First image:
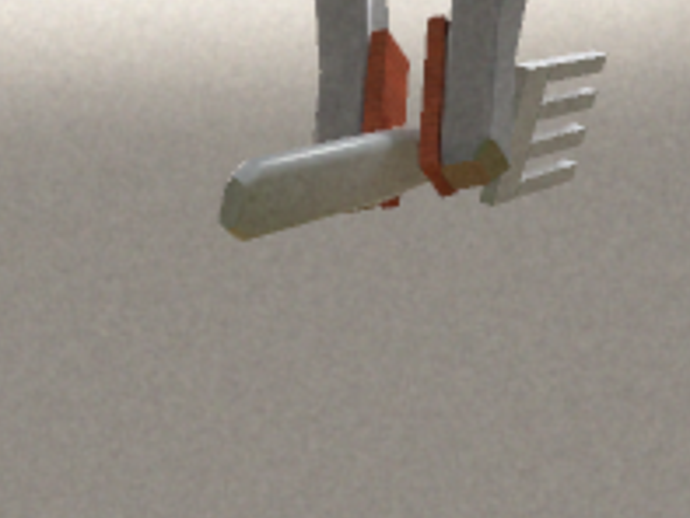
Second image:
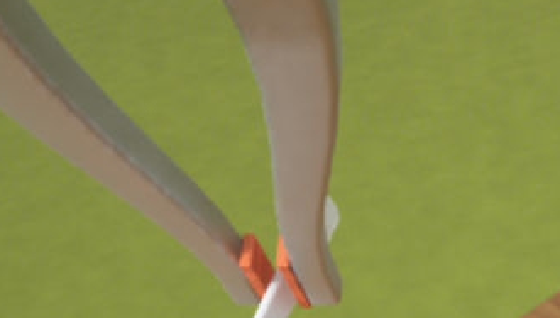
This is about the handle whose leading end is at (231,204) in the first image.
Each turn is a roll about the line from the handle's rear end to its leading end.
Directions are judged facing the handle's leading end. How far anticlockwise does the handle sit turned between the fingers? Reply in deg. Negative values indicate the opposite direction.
-28
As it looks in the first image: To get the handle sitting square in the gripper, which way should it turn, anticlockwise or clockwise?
anticlockwise
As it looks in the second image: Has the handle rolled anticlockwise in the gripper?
yes
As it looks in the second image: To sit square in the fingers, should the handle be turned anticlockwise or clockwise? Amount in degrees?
28° clockwise
